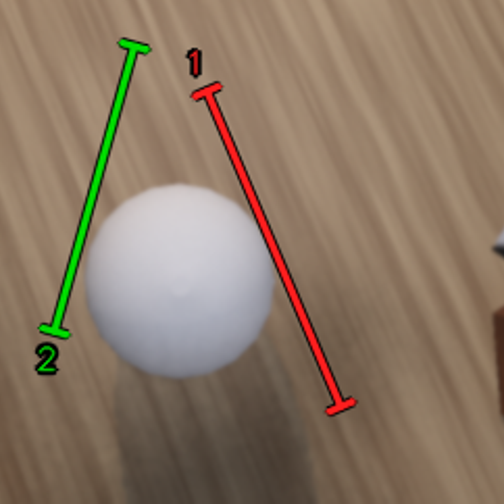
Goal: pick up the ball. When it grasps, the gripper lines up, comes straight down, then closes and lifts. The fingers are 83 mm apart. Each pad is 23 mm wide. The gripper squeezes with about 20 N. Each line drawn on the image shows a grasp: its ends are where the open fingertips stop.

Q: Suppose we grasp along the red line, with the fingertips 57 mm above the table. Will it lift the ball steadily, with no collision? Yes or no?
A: No
